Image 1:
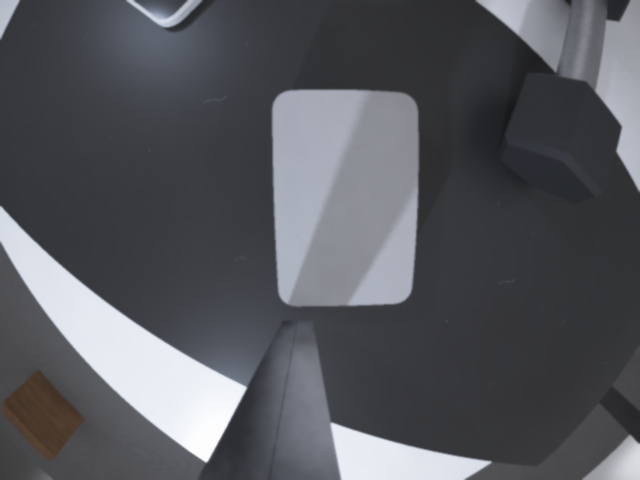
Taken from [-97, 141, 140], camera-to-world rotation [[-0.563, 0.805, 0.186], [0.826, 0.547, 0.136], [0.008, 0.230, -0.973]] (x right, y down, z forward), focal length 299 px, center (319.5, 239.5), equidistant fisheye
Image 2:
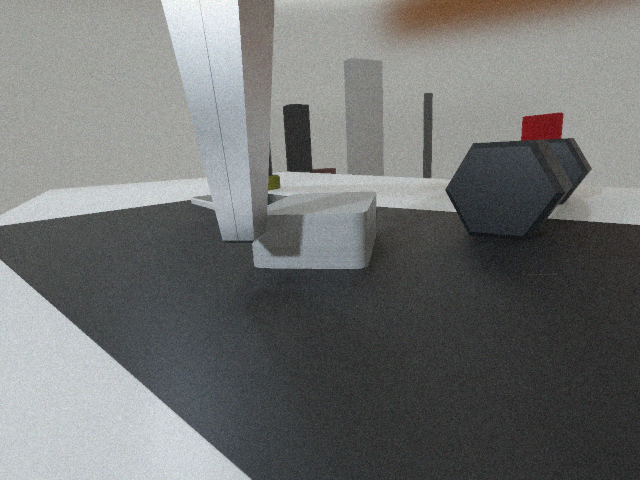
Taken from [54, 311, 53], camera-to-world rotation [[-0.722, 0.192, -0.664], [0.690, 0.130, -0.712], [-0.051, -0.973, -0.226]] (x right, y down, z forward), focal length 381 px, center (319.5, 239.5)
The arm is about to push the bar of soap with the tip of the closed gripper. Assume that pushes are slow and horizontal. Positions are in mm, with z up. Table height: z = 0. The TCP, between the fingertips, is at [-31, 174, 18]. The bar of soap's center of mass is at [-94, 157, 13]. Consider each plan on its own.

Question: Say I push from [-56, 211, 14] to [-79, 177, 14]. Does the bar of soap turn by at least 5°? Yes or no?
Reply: No

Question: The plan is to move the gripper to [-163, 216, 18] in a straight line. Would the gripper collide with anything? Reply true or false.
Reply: true

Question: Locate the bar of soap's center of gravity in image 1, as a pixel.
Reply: [344, 198]

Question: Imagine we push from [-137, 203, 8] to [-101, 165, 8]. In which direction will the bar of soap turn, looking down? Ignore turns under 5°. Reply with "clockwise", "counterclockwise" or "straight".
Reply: straight

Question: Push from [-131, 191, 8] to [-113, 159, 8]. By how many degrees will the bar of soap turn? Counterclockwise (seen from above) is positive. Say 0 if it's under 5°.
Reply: 10

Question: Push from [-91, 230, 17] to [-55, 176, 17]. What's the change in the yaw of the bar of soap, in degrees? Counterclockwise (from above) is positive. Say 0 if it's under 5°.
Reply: -35

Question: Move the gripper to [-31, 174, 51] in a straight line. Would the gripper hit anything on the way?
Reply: No.

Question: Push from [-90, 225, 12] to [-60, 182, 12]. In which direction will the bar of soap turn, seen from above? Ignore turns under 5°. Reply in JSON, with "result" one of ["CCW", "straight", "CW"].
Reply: {"result": "CW"}

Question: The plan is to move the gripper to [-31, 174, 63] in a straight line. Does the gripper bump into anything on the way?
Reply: No

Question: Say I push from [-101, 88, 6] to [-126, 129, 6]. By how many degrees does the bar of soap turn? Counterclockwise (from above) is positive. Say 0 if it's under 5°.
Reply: -27
